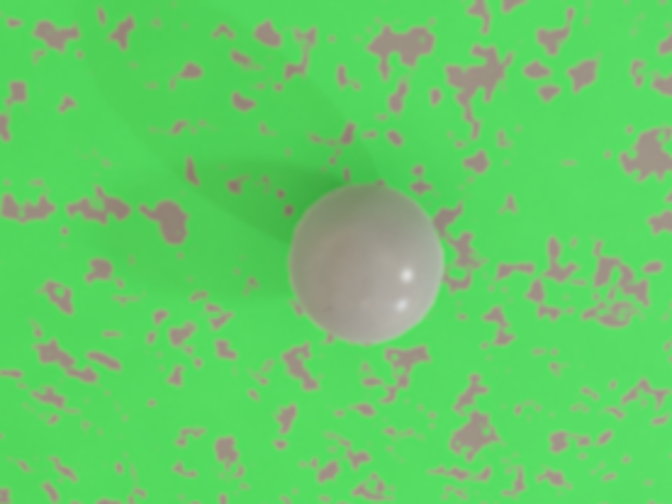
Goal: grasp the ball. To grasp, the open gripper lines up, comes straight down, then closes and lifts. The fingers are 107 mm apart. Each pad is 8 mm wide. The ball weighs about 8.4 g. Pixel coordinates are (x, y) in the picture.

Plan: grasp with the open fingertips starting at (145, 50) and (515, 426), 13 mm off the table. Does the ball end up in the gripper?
Yes.
